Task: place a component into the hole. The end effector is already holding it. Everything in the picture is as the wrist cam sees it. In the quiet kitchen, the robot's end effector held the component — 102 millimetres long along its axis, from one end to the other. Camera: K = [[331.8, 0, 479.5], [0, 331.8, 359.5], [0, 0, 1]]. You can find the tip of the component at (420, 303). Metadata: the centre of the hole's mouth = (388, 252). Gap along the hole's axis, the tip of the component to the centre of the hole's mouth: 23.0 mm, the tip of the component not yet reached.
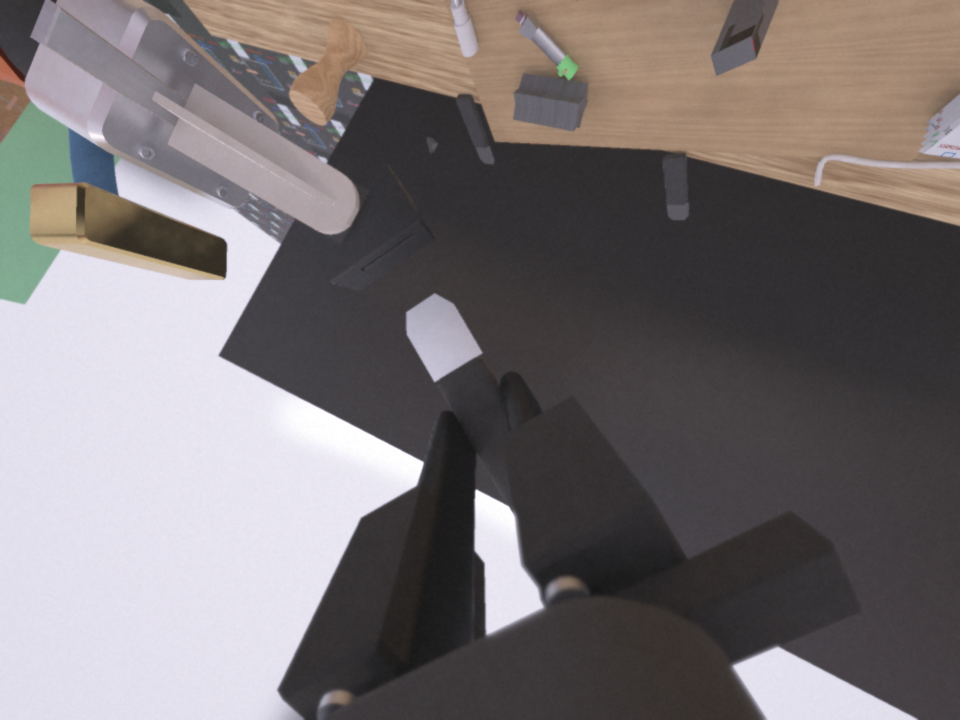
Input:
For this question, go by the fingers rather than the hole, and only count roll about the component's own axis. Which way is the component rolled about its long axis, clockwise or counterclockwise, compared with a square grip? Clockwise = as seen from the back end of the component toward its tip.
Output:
Counterclockwise
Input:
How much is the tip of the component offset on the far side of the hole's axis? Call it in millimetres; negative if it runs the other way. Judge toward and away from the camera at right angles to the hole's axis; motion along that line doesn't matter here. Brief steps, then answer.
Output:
Tip at (420, 303), hole at (388, 252)
Gap along the axis ≈ 23.0 mm
Pushed straight in, it lands at (393, 257)
Its miss has a component of 6.1 px away from the camera
Scale that way ≈ 1.09 px/mm
Offset = 6.1 / 1.09 = 5.6 mm
Final answer: +5.6
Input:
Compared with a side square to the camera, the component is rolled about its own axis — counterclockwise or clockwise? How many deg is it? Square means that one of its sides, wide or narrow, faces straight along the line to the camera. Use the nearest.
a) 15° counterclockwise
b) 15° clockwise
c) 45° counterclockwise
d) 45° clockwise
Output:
a
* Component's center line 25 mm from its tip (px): (450, 354)
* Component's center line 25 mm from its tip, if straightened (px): (450, 354)
